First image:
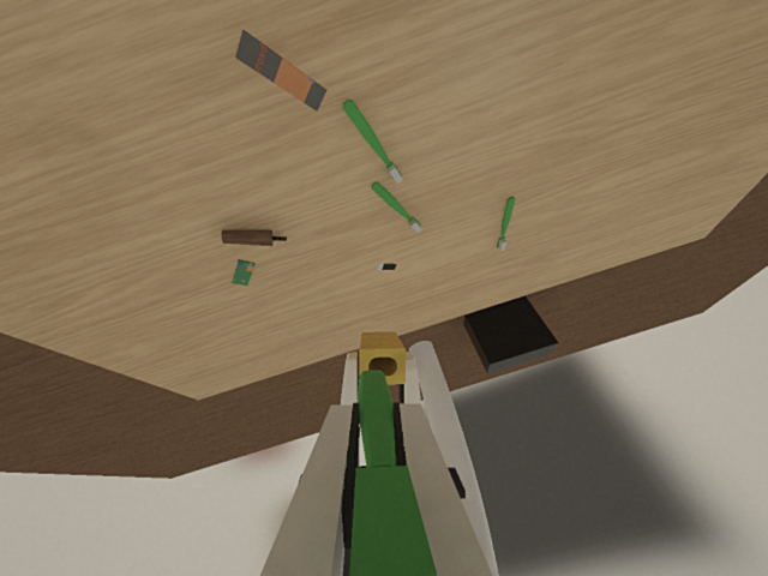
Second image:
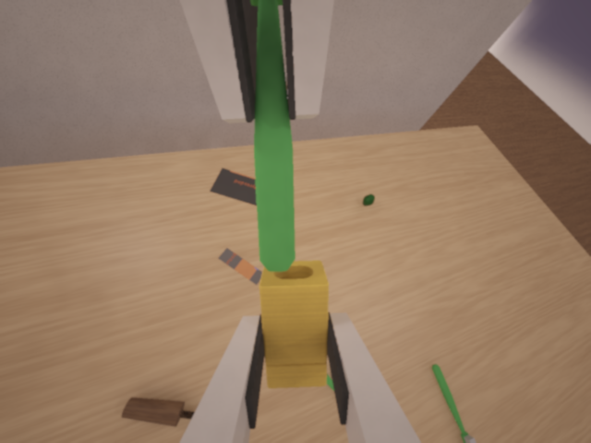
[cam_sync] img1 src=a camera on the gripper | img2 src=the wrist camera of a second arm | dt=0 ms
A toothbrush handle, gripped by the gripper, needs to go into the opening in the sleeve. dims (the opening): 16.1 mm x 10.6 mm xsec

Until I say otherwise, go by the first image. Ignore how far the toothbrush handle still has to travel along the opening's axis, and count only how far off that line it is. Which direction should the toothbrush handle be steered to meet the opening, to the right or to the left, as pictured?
It should be steered to the right.
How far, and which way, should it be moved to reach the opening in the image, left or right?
6.4 mm right
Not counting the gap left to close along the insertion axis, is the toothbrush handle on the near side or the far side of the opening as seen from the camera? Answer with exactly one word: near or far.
far
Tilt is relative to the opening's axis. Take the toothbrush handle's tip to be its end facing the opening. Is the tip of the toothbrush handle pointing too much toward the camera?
No
